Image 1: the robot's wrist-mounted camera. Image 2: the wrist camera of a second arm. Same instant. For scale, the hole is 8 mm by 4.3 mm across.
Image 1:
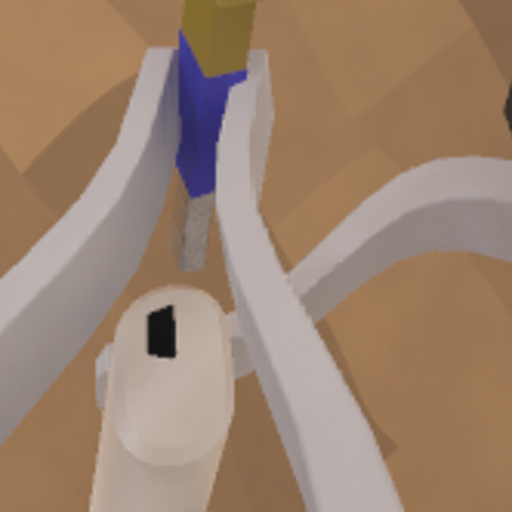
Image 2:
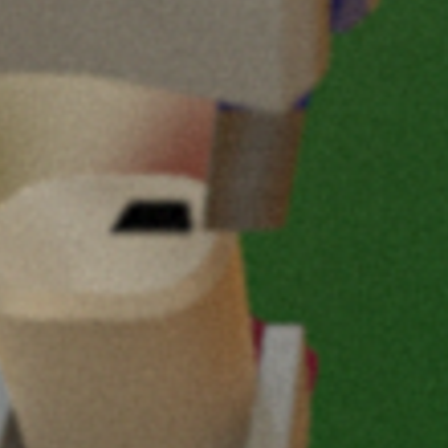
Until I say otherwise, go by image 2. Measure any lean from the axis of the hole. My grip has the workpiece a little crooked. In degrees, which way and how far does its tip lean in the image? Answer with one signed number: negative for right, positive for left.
11°
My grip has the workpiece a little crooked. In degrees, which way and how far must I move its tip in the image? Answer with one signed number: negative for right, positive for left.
-11°
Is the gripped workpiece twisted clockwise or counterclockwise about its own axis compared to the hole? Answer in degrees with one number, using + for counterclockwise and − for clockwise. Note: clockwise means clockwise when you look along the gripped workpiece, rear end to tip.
+14
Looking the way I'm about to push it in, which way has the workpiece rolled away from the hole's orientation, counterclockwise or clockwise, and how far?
Counterclockwise, 14°.
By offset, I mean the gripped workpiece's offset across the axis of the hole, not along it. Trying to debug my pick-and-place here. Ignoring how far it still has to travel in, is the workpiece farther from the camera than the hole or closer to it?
Closer
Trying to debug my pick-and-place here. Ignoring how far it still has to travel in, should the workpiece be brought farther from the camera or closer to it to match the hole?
Farther
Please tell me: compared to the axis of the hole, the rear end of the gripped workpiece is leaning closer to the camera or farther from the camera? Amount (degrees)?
closer, 3°
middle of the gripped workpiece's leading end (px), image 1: (185, 254)
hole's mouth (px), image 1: (161, 332)
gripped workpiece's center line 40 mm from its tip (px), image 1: (213, 45)
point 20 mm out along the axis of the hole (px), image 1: (175, 256)
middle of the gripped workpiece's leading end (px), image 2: (240, 214)
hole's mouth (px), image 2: (154, 217)
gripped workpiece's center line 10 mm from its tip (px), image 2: (252, 138)
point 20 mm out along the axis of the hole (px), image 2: (123, 61)
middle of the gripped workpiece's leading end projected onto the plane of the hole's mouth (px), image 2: (245, 247)
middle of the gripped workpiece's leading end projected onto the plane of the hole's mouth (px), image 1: (181, 270)
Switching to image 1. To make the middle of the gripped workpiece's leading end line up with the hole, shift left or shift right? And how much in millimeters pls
left, 1.3 mm
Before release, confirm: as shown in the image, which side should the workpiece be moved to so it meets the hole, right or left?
Left
